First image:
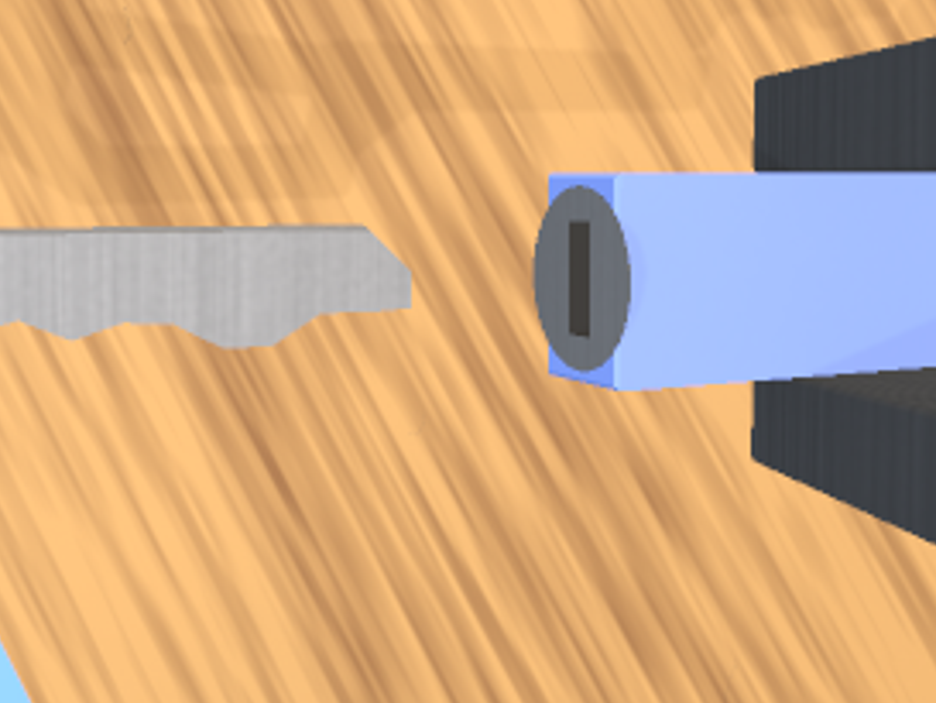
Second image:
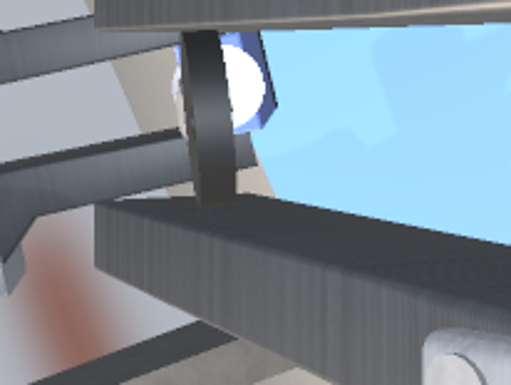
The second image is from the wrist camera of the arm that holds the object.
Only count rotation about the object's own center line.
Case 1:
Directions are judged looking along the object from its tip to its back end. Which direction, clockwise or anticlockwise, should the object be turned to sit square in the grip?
anticlockwise
